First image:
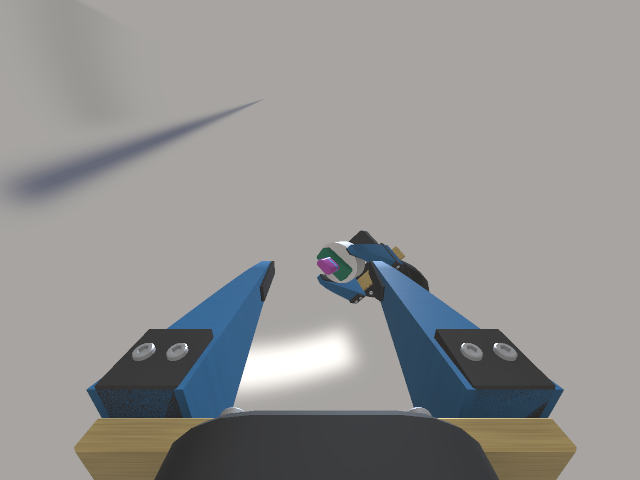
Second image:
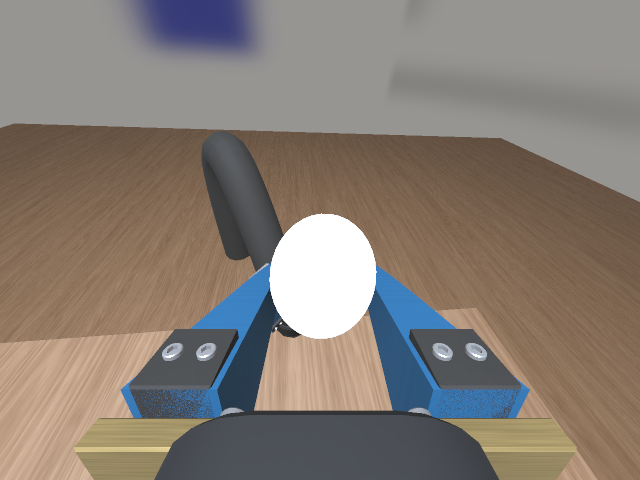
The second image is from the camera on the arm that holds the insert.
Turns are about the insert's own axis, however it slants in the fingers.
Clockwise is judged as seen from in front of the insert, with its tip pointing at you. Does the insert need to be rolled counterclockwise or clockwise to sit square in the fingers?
Clockwise

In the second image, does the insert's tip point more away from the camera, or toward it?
Away
